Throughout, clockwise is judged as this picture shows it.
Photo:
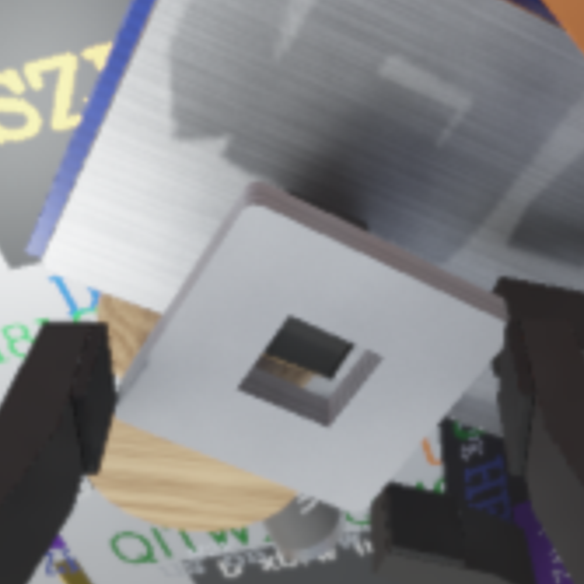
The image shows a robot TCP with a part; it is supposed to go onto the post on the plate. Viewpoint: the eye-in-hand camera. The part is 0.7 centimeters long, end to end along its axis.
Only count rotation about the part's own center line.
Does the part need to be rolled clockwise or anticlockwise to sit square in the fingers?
Anticlockwise

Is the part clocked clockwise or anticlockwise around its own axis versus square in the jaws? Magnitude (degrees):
31.0 degrees clockwise
